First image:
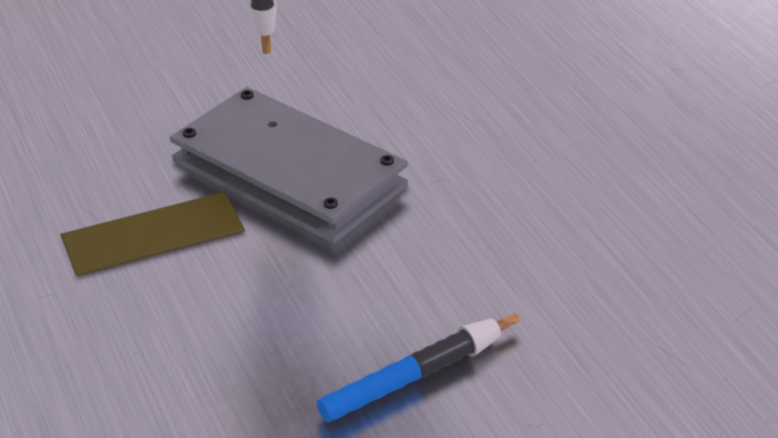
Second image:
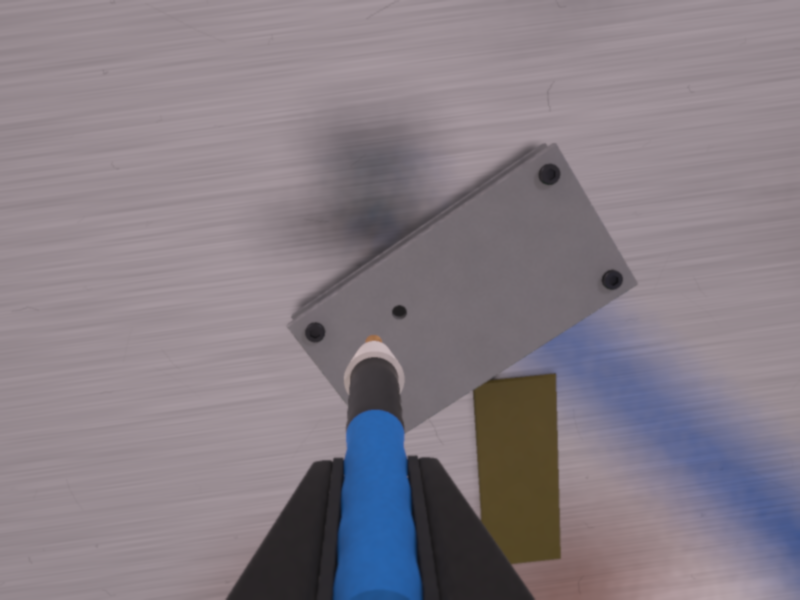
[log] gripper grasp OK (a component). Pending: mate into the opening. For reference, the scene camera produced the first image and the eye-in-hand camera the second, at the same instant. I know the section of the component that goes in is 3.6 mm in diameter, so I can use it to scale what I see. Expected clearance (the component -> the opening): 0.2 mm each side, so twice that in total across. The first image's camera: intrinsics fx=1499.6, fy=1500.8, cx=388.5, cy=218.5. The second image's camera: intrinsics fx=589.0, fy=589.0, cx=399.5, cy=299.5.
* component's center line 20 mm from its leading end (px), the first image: (262, 6)
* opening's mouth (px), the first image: (272, 124)
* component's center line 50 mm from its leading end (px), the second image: (375, 466)
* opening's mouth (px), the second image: (399, 312)
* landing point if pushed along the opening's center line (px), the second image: (373, 307)
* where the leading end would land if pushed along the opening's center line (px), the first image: (271, 114)
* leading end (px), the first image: (266, 51)
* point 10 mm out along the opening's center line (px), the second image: (401, 323)
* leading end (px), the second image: (373, 342)
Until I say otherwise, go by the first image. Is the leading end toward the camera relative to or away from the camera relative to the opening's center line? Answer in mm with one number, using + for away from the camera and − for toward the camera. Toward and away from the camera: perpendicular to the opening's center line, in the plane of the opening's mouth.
7
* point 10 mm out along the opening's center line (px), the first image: (270, 103)
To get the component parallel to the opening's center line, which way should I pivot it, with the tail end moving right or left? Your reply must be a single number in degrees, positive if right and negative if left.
0.5
